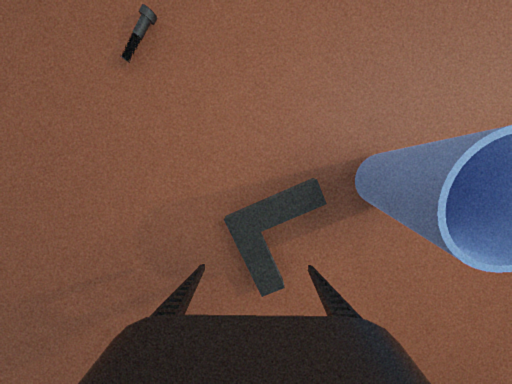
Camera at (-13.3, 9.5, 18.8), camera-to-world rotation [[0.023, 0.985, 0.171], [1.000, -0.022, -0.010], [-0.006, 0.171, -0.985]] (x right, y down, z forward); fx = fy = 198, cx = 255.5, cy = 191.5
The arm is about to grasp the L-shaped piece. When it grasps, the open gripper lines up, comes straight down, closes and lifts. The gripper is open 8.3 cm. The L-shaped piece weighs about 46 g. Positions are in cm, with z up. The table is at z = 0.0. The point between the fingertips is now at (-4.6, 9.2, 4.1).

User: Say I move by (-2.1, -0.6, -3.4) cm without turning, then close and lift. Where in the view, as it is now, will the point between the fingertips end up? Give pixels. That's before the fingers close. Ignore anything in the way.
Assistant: (250, 227)

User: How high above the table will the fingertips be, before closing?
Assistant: 0.7 cm

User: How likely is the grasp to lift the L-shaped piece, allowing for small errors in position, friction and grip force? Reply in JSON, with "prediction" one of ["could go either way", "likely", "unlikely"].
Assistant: {"prediction": "likely"}

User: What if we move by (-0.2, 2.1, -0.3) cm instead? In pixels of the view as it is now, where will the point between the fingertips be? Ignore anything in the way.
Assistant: (281, 262)

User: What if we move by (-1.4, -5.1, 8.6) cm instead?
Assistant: (114, 363)

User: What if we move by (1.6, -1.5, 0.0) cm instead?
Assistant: (238, 286)

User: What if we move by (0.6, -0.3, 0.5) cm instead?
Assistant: (253, 277)

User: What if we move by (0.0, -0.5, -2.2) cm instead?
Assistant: (250, 254)
